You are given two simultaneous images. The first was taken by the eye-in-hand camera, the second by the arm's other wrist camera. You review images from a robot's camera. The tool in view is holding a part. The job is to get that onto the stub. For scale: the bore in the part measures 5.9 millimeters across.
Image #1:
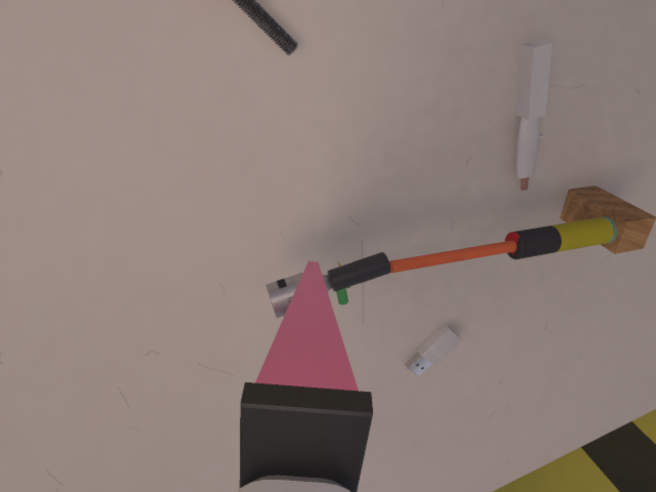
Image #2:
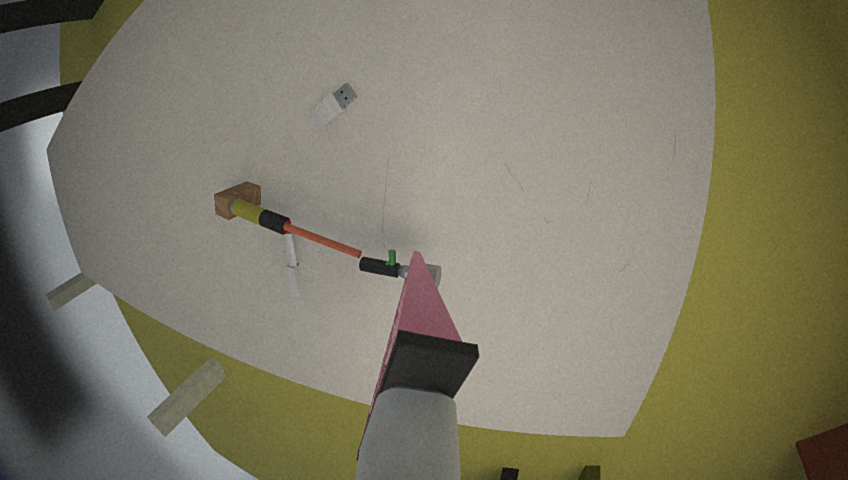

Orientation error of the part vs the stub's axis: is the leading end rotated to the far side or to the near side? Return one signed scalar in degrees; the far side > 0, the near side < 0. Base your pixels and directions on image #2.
6

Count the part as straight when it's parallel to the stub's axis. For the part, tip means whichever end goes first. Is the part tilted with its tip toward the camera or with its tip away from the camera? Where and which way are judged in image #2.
It's tilted 6° with its tip away from the camera.

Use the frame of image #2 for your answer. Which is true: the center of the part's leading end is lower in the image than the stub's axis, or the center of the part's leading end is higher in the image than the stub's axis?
Lower

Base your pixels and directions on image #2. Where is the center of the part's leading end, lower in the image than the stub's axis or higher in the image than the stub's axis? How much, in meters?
Lower, 0.0051 m

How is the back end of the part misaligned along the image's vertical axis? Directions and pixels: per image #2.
Tilted up

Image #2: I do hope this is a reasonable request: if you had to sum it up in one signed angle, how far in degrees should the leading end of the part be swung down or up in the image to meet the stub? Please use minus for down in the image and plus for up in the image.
+9°
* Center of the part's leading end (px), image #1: (386,262)
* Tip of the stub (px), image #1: (390,266)
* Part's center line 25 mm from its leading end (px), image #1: (331,281)
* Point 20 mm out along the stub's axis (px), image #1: (347,274)
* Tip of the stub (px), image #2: (359,254)
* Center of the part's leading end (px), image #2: (362,263)
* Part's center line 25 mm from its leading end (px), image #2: (397,270)
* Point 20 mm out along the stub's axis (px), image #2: (387,264)
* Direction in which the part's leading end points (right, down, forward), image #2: [-0.95, -0.14, 0.28]
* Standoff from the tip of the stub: 0.0035 m
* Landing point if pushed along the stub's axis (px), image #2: (357,261)
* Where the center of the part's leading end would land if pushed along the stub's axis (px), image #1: (394,261)
